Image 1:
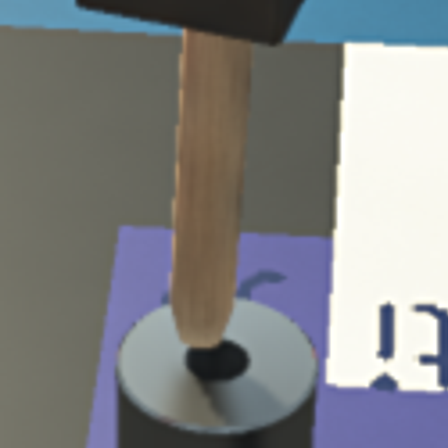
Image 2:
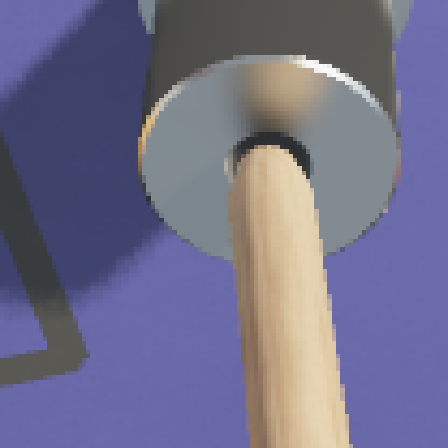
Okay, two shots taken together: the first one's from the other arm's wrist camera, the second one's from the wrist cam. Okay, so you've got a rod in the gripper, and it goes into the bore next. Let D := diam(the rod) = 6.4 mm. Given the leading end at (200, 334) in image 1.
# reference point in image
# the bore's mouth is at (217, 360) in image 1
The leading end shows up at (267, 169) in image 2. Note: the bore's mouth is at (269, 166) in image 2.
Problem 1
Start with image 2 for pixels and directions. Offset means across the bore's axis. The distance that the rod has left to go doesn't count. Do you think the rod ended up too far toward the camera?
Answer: Yes
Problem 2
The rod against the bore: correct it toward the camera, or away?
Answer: away
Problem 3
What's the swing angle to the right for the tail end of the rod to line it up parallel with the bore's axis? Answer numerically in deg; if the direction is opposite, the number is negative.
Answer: -5
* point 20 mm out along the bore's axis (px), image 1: (222, 198)
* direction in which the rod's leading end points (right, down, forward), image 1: [-0.04, 0.72, 0.69]
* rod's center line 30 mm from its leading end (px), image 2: (299, 444)
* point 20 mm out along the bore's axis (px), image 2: (263, 336)
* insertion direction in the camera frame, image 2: [-0.01, -0.48, 0.87]
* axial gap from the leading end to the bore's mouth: 3 mm
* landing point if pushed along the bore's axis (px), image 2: (267, 147)
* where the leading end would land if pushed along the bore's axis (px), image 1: (199, 356)
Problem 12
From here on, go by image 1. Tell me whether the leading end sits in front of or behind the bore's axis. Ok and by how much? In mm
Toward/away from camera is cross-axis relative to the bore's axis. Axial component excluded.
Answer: 0 mm
